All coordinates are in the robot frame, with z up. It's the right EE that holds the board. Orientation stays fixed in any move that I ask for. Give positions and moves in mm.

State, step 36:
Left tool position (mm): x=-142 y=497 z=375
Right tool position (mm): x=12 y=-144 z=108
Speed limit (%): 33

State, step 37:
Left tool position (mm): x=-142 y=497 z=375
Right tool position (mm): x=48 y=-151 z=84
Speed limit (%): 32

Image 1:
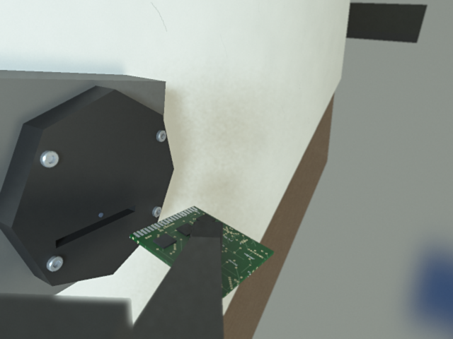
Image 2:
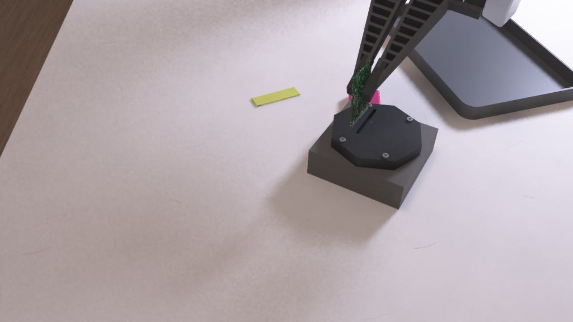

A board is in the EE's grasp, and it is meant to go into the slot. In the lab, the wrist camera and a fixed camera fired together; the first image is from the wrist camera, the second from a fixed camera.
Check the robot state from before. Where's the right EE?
x=48 y=-151 z=84
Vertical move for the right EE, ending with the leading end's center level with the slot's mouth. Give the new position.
x=48 y=-151 z=65
